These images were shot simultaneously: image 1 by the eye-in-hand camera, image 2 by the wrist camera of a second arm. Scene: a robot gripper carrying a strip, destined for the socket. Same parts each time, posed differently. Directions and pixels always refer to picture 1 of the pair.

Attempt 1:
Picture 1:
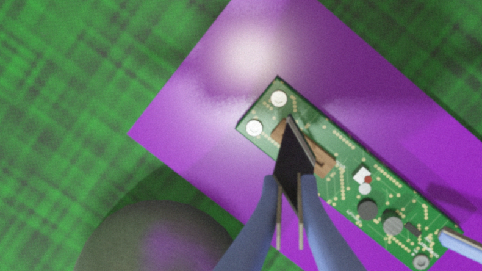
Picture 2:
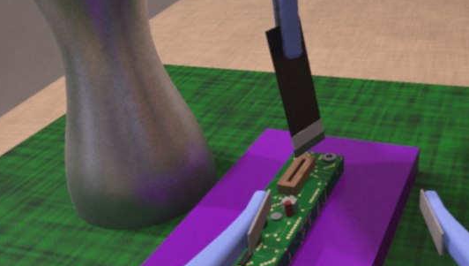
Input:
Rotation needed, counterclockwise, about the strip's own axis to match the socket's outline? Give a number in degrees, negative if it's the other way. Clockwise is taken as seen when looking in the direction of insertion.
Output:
21
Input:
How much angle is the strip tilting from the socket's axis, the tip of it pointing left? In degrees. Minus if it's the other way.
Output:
-4
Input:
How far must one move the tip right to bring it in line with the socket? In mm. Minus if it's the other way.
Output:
0.7
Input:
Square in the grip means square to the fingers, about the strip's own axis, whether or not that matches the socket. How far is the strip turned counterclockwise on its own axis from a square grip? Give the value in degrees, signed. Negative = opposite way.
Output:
29
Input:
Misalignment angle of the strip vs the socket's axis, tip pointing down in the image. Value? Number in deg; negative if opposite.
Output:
-6
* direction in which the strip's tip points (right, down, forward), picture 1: [0.08, -0.36, 0.93]

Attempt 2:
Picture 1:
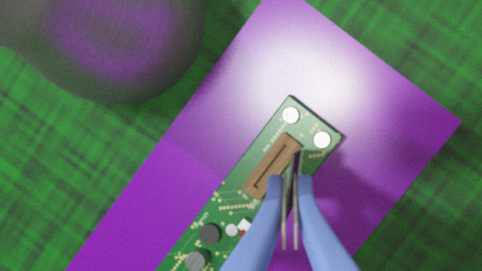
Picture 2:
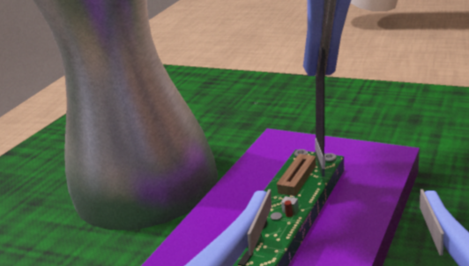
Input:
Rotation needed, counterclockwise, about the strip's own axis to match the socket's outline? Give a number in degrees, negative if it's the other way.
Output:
-30
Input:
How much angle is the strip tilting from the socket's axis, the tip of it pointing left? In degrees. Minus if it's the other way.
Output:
5
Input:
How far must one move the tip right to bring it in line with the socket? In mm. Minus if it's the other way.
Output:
-10.1
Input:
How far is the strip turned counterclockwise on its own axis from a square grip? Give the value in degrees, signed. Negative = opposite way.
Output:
-8
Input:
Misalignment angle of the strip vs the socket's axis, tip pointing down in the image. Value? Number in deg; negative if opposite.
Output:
3
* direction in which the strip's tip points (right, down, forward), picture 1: [0.06, -0.03, 1.00]

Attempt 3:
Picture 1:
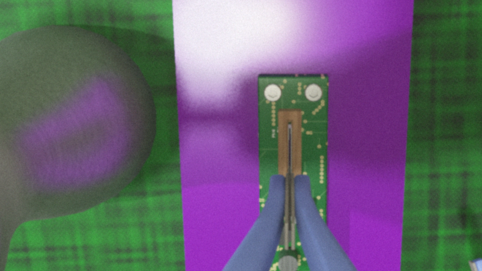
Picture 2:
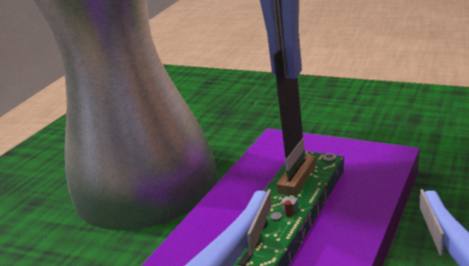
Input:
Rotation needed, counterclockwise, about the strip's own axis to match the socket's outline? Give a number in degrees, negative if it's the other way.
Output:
0
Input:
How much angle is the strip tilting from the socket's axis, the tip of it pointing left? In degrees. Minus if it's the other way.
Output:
0
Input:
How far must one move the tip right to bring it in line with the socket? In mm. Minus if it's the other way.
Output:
0.0
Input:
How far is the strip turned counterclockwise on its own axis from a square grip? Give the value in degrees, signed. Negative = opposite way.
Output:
0
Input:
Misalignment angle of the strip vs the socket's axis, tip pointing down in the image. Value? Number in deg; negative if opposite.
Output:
0
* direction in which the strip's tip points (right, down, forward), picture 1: [0.00, -0.26, 0.97]

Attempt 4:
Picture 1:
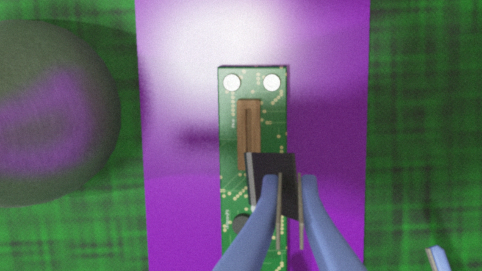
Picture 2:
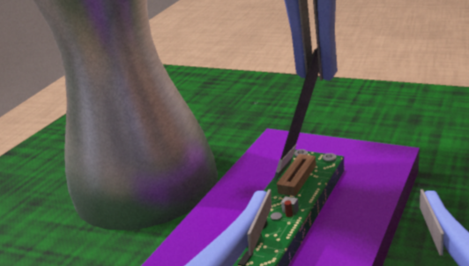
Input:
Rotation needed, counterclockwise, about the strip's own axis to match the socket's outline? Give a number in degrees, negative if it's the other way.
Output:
-4
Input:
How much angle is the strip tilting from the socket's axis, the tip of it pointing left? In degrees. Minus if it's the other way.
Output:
18
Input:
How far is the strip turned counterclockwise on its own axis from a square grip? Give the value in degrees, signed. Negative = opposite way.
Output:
6
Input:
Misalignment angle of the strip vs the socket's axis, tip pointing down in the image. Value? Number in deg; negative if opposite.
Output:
12
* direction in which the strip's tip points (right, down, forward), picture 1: [-0.30, -0.01, 0.95]

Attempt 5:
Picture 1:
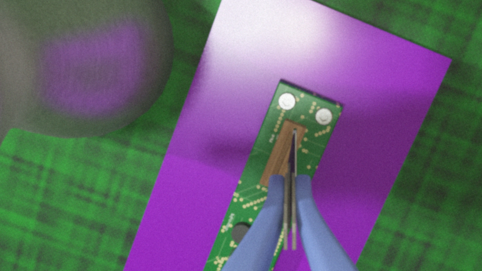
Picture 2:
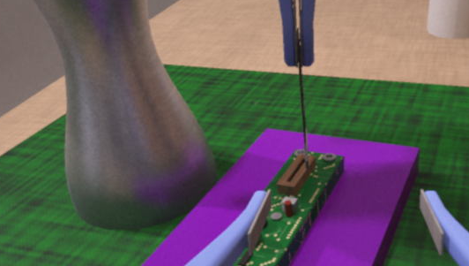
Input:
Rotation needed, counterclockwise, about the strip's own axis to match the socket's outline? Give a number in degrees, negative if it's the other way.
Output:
-22
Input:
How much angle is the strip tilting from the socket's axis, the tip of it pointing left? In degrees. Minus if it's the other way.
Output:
1
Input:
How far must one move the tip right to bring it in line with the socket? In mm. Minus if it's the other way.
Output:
-4.9
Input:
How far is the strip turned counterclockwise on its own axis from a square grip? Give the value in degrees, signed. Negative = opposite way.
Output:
0
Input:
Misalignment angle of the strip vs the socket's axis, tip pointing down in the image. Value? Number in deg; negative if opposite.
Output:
2
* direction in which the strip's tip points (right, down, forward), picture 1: [0.04, -0.21, 0.98]

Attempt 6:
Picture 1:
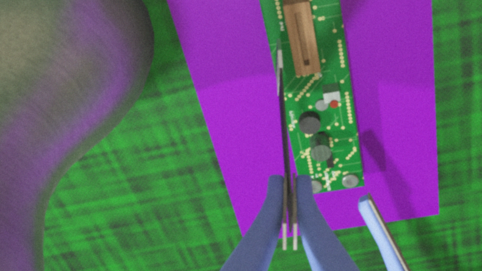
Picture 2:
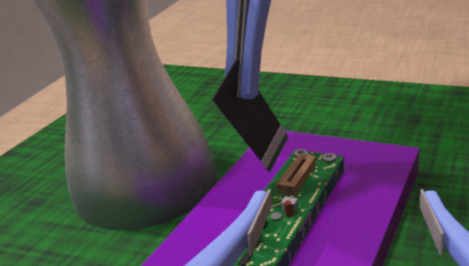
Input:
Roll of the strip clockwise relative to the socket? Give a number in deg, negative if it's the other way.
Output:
10
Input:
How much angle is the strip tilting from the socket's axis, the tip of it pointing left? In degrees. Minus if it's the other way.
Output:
0
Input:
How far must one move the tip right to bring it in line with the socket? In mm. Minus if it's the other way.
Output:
8.3
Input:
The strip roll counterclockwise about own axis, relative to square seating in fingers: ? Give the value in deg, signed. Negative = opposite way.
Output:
-2
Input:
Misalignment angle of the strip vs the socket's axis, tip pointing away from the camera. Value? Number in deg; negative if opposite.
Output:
-31
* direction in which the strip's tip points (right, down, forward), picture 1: [-0.08, -0.93, 0.36]
